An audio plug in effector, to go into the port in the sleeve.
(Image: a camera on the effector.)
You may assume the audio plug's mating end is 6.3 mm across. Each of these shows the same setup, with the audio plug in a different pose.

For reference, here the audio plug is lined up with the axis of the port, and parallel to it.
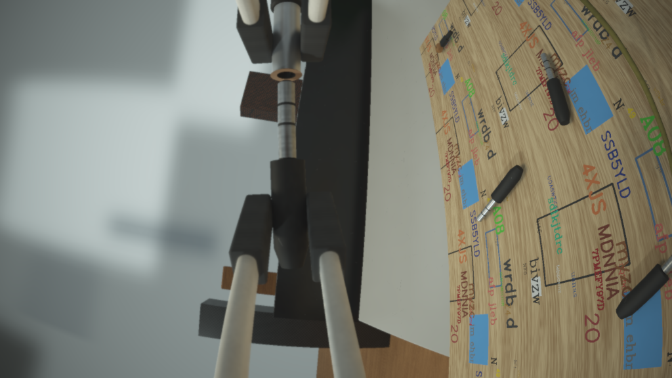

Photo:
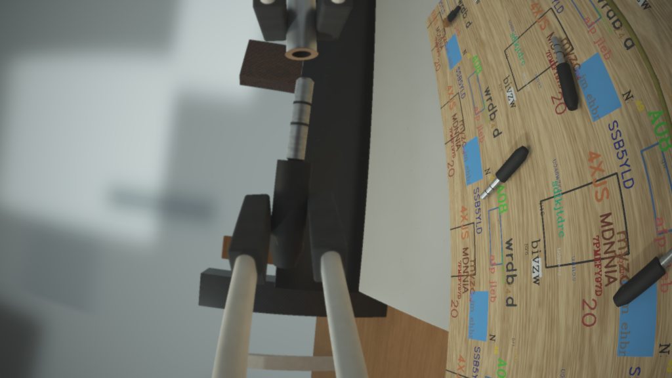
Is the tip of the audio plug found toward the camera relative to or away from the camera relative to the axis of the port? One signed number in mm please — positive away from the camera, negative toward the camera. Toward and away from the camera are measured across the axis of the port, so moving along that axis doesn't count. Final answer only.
0.8
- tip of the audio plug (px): (305, 79)

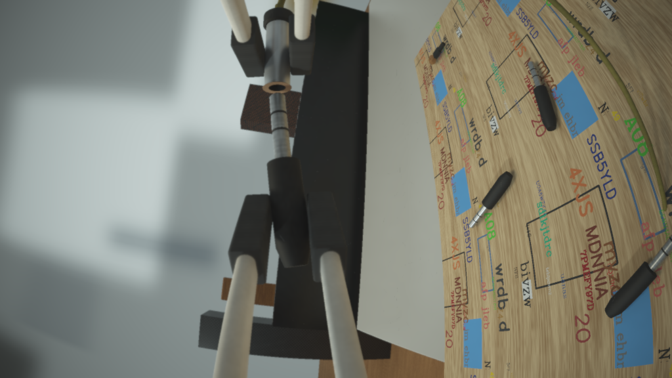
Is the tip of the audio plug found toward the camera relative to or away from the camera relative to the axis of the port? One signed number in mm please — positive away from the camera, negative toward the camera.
0.0
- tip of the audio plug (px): (277, 95)

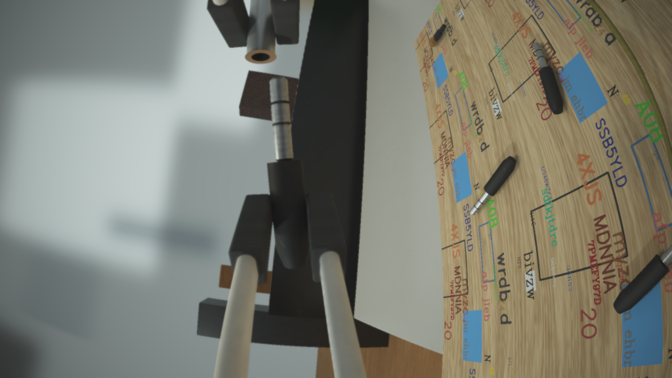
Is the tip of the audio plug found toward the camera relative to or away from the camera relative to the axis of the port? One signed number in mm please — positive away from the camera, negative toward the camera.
-3.1
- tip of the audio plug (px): (278, 78)

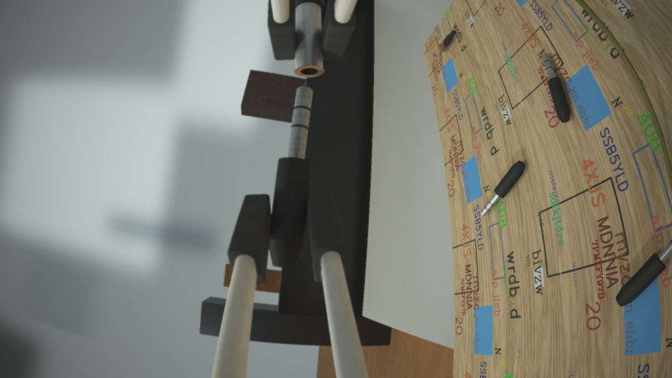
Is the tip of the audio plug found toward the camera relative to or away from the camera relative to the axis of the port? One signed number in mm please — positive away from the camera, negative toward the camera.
-0.2
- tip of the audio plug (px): (305, 88)

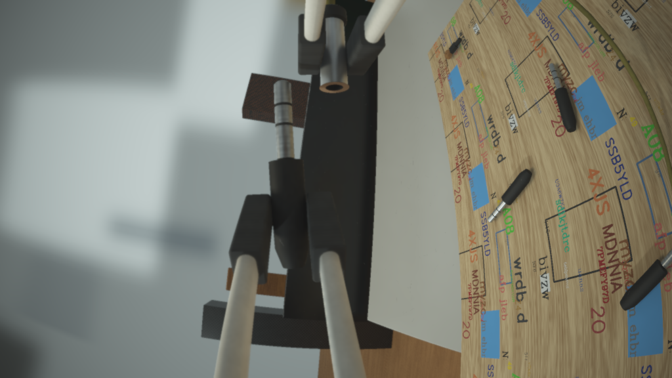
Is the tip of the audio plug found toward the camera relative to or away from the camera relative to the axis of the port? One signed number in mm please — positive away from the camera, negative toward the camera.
-8.9
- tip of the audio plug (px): (282, 82)

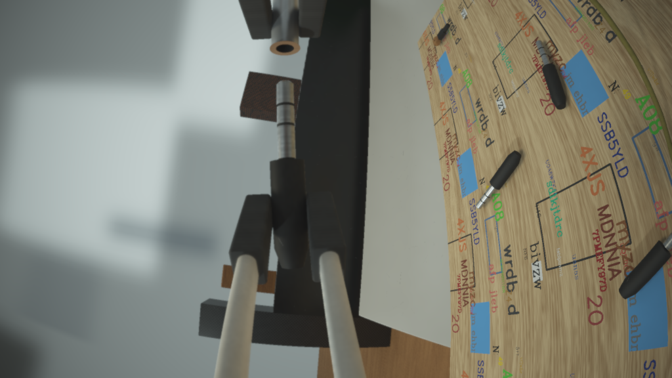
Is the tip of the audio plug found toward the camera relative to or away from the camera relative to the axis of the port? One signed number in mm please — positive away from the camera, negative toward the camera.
-0.1
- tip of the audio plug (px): (285, 82)

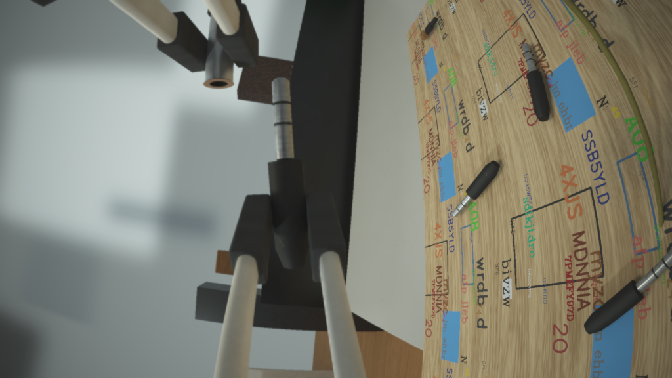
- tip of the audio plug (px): (280, 79)
